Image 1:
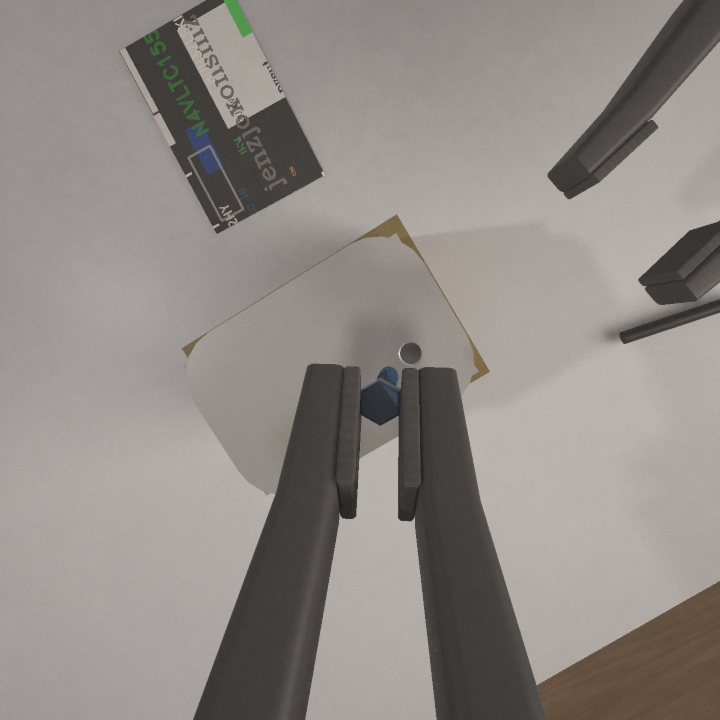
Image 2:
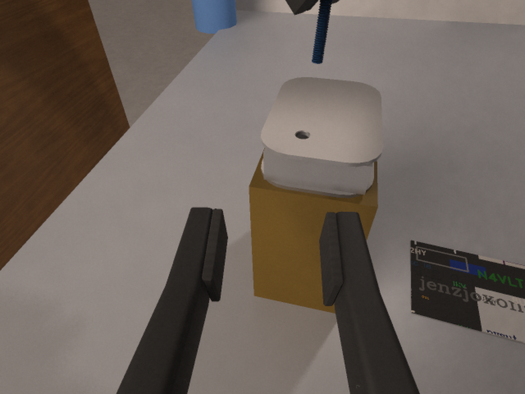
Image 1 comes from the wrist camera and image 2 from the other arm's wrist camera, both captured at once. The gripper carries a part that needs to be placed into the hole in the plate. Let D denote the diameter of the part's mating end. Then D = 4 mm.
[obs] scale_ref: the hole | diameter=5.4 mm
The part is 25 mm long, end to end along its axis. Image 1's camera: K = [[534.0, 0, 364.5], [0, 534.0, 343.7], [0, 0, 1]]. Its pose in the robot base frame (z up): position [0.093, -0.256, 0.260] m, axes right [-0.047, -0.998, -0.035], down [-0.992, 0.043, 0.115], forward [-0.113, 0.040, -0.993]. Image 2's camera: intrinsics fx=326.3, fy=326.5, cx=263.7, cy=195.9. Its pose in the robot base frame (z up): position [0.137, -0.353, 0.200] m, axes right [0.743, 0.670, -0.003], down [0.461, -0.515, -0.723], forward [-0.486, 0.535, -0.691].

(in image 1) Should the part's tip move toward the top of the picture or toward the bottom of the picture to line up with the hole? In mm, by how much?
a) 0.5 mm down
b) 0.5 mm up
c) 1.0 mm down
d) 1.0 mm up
d
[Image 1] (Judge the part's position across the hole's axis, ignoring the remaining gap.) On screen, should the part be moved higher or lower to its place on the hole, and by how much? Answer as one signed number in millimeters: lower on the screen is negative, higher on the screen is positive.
+1.0 mm
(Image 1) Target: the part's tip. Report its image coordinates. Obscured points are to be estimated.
[388, 375]
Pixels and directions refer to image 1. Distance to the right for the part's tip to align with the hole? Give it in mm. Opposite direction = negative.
+5.7
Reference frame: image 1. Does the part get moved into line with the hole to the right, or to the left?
right
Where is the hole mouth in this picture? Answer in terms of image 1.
[410, 353]
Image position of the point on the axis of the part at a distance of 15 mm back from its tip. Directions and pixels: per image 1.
[383, 390]
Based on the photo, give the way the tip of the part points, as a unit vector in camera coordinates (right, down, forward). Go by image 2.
[-0.04, 0.75, 0.66]
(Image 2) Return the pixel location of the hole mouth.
[302, 134]
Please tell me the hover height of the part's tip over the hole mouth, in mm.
26.7 mm
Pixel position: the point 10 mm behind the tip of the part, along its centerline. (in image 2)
[321, 31]
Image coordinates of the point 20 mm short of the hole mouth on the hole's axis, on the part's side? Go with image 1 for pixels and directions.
[415, 366]
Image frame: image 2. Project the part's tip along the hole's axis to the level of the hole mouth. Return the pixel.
[309, 128]
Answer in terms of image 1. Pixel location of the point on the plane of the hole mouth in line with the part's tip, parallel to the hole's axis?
[387, 357]
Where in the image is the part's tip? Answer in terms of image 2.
[317, 62]
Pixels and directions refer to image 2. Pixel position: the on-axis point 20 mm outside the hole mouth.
[307, 86]
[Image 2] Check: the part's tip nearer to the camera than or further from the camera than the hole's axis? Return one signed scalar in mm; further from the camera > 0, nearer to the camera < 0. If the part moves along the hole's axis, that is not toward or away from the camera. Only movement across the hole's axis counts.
+5.2
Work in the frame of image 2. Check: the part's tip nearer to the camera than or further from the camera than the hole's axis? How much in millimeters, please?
further, 5.2 mm
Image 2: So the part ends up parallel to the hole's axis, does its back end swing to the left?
yes
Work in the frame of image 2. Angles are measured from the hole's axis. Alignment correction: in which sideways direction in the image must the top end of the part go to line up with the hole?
Left
